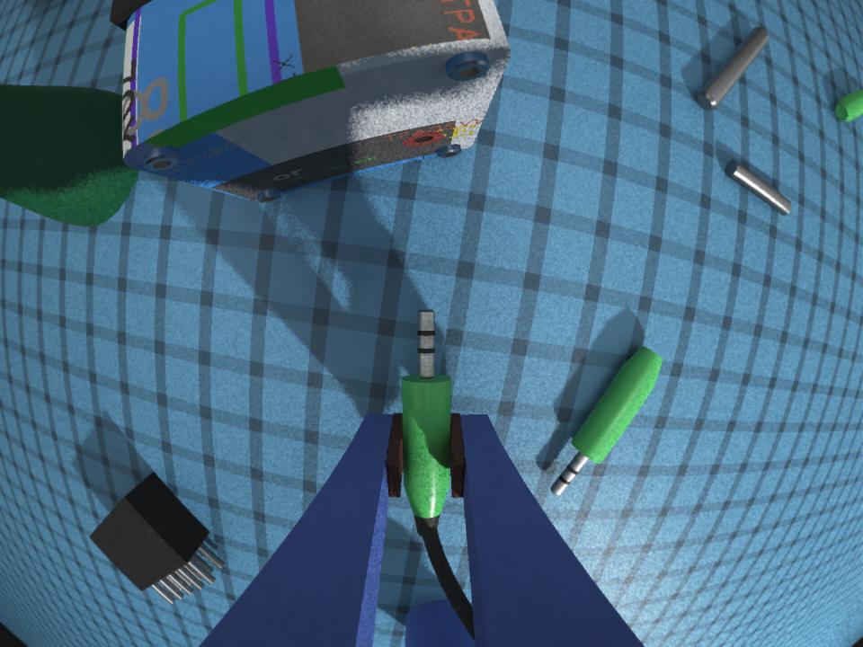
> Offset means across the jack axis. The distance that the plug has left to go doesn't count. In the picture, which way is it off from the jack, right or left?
left
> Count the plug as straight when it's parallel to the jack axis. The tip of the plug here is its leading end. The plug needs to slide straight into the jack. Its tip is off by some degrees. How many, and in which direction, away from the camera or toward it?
7.2 degrees, away from the camera.
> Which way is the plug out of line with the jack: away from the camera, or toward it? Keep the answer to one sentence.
It is out of line away from the camera.
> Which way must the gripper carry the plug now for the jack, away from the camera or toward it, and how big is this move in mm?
Toward the camera, 4 mm.
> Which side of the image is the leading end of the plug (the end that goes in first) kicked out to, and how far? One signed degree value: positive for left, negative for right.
-11.7°
